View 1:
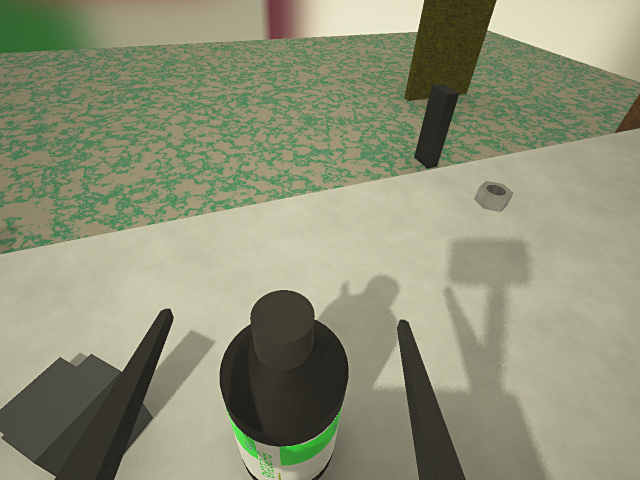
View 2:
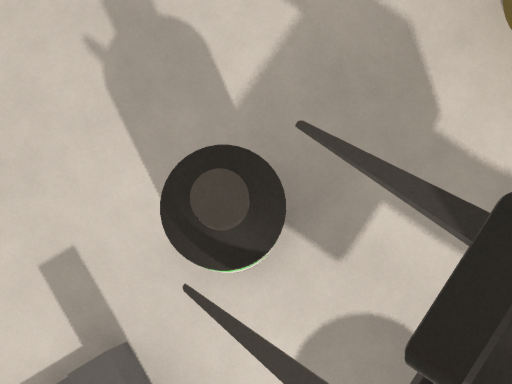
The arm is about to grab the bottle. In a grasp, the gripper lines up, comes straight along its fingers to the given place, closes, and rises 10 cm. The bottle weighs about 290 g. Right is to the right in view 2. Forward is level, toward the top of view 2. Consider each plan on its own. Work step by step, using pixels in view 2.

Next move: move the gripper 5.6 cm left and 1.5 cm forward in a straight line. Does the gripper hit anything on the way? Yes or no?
Path of the gripper's tip: [240, 203] to [118, 171]
Height above the table: 16.3 cm to 16.3 cm
Nothing is in the way.
Answer: No

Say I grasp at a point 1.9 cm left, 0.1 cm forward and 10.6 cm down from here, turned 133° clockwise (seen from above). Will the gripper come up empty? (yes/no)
Open fingertips: [196, 147] and [228, 293]
Their height above the table: 5.7 cm
Way in: clear.
The fingers overlap it by 2.5 cm from their tips.
Width at the pads: 6.3 cm
Once gripped, the pads press on it about 15° from head-on.
Weight: about 290 g
Center of mass: [225, 214]
The pads can hold that.
Answer: no
